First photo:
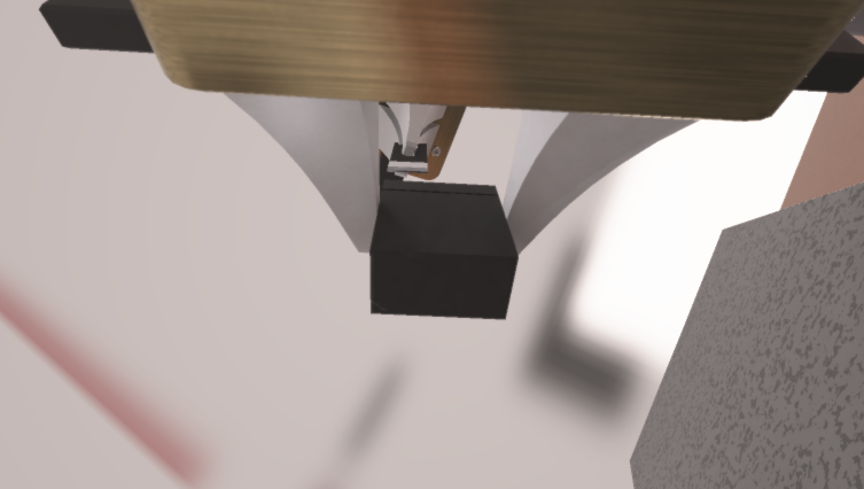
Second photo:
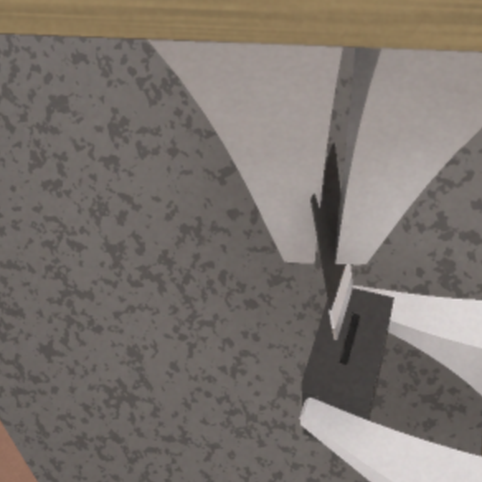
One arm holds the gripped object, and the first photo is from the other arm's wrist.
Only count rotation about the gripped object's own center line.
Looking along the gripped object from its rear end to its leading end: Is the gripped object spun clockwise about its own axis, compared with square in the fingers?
yes
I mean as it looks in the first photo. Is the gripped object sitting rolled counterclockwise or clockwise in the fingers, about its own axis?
counterclockwise
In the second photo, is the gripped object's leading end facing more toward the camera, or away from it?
away
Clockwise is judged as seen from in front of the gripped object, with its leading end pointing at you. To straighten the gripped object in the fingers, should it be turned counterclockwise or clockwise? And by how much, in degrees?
16° clockwise
